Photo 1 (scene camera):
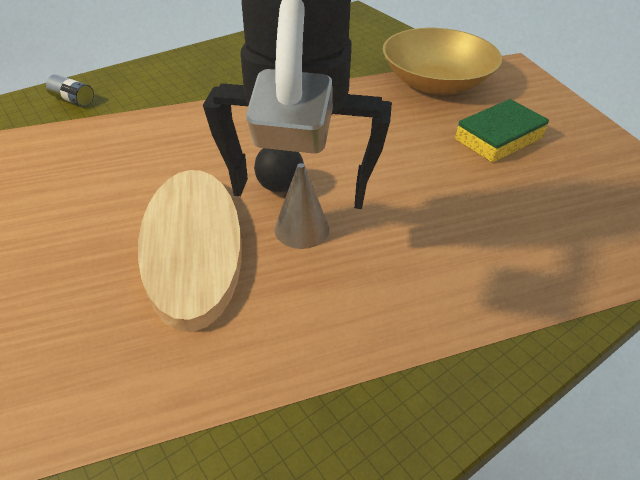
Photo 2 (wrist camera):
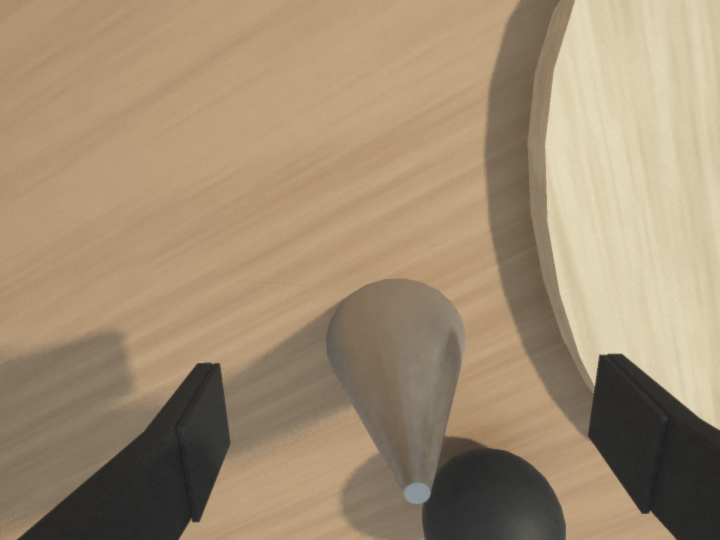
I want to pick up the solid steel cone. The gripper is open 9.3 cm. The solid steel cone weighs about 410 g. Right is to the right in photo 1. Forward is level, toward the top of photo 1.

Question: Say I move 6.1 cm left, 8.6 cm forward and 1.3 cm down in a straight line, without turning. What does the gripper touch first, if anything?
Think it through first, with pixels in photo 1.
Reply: Path of the gripper's tip: (299, 193) to (238, 146)
Height above the table: 5.0 cm to 3.7 cm
After 8.8 cm, a finger hits the ball at (297, 156).
Answer: The ball
